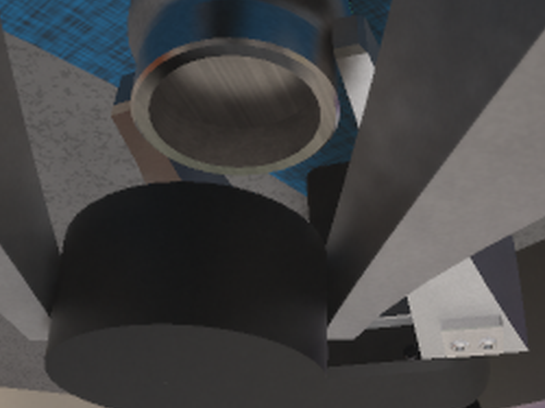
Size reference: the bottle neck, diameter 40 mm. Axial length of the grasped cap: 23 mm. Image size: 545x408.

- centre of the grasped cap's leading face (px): (195, 257)
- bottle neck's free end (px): (234, 116)
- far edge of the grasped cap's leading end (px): (193, 312)
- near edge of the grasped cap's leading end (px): (197, 180)
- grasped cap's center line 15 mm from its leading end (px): (188, 335)
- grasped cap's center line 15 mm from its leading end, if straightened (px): (188, 335)
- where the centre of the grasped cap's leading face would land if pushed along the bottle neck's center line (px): (205, 131)
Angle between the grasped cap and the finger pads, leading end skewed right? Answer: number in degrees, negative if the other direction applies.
4
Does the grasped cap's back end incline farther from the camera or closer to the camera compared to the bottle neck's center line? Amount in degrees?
0°
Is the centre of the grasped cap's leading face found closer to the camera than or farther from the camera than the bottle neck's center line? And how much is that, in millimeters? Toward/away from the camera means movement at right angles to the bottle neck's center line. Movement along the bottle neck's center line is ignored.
5 mm farther
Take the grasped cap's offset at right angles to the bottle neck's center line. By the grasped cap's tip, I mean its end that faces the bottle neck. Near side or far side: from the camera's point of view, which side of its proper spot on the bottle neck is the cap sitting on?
Far side
